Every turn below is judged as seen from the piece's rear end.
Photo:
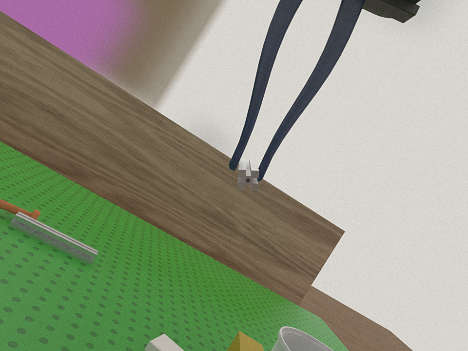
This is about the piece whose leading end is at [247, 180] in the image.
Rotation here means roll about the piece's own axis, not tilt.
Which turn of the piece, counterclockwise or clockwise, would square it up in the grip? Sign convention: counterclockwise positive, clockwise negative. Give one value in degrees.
20.6

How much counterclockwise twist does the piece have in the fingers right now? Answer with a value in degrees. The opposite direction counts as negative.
-20.6
